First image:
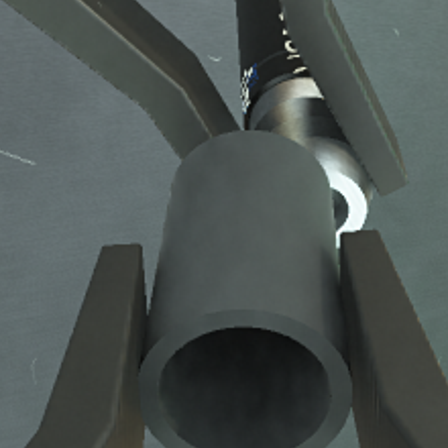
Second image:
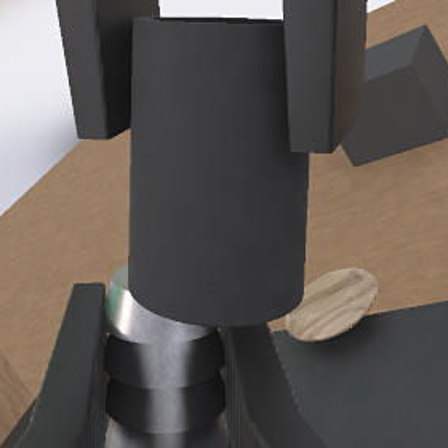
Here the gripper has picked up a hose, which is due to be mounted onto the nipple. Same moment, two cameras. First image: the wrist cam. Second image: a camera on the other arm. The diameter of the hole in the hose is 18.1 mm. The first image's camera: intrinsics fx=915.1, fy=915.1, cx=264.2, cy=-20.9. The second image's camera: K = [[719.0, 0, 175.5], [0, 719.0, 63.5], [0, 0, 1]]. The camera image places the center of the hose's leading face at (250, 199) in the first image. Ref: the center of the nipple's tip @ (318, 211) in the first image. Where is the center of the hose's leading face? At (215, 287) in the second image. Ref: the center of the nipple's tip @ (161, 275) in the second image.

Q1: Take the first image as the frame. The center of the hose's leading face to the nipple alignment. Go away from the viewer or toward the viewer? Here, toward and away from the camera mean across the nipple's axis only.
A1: Away
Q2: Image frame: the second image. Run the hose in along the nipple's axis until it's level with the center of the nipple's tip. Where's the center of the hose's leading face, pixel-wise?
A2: (215, 293)
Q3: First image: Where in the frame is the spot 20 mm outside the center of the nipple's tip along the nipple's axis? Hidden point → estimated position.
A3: (335, 311)
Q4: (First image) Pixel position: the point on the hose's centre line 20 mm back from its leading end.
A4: (247, 298)
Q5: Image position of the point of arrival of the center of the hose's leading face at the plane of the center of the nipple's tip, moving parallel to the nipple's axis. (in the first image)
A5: (250, 195)
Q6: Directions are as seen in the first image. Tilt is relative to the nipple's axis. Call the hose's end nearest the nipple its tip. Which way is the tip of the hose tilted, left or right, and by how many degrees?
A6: Right, 3 degrees
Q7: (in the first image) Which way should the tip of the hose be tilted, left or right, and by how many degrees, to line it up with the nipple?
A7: Left, 3 degrees
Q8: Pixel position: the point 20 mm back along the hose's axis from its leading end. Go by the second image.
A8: (219, 135)
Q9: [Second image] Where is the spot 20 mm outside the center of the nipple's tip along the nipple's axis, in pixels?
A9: (157, 133)
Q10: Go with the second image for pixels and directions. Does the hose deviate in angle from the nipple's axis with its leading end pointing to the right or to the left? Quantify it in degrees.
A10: 3 degrees left
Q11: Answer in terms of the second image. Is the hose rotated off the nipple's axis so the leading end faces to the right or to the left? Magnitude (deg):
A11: 3 degrees left
